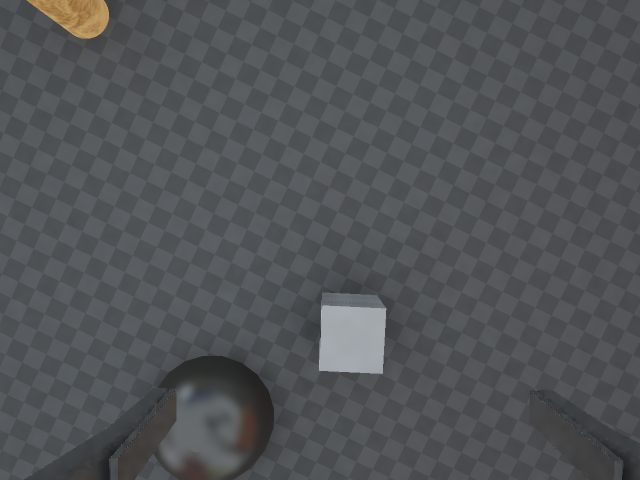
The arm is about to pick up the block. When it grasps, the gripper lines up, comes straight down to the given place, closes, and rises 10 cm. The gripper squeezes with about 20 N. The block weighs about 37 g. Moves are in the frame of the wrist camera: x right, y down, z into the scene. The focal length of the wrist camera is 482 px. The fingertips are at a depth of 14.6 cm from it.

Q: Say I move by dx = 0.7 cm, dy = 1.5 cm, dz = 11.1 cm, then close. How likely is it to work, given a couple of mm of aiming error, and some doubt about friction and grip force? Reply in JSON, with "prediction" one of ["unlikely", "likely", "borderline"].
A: {"prediction": "likely"}

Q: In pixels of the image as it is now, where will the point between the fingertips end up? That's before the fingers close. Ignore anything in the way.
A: (351, 362)

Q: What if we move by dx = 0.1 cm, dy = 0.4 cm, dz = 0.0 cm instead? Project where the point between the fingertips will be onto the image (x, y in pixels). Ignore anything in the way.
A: (356, 417)

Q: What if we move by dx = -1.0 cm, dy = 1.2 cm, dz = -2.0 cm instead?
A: (320, 477)

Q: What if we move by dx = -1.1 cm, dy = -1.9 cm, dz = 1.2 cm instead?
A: (317, 335)

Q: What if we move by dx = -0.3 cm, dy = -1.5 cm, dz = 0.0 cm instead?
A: (342, 354)
